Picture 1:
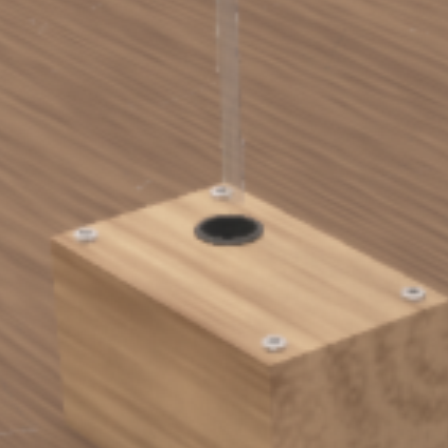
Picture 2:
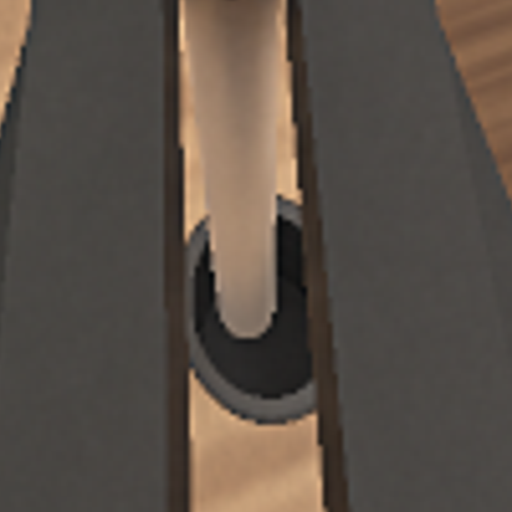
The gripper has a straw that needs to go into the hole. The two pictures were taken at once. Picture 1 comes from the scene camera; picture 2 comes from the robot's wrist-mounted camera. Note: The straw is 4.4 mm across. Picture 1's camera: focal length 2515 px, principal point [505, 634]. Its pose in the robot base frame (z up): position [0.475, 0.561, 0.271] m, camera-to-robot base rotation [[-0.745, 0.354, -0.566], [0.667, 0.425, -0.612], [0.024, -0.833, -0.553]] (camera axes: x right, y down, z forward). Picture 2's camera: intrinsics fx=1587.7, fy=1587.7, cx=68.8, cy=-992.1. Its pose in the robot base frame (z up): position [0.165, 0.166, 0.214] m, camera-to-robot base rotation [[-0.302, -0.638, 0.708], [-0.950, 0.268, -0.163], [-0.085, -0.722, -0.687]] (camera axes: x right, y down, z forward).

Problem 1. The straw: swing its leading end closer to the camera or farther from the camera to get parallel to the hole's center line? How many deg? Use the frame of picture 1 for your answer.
0 deg
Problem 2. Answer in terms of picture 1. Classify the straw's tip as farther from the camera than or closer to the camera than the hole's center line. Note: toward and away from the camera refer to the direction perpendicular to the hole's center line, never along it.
Closer
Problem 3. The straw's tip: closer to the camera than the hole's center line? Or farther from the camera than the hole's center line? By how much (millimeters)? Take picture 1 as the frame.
Closer, 1.2 mm
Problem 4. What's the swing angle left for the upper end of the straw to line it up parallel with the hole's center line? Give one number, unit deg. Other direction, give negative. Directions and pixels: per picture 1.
0
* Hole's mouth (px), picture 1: [229, 227]
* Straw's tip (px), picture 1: [234, 200]
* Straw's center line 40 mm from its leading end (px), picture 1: [226, 17]
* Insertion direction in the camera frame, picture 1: [-0.02, 0.83, 0.55]
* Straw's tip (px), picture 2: [245, 302]
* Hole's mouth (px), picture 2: [264, 302]
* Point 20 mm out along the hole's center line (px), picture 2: [264, 258]
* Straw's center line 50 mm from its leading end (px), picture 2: [238, 160]
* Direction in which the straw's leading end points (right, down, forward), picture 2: [0.08, 0.72, 0.69]
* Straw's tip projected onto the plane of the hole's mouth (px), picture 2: [246, 316]
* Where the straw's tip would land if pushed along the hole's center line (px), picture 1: [235, 229]
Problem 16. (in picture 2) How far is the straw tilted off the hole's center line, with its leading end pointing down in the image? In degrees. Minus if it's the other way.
0
